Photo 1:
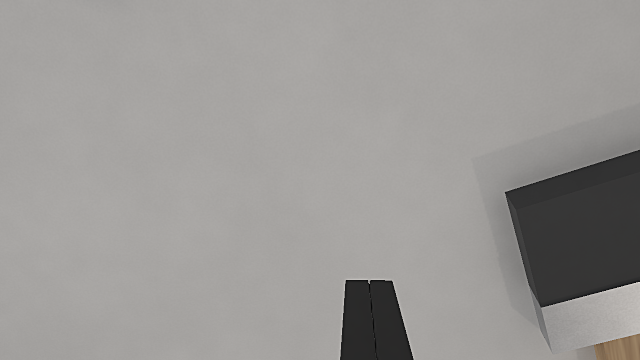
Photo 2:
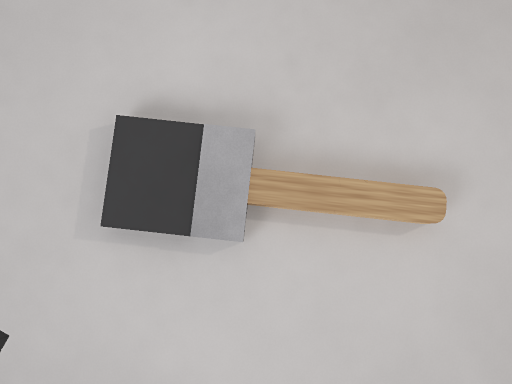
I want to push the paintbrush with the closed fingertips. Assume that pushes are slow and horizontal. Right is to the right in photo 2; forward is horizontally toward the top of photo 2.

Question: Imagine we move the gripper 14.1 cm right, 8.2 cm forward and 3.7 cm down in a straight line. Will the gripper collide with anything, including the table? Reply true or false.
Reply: false

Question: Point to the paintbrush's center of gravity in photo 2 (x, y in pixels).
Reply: (238, 185)
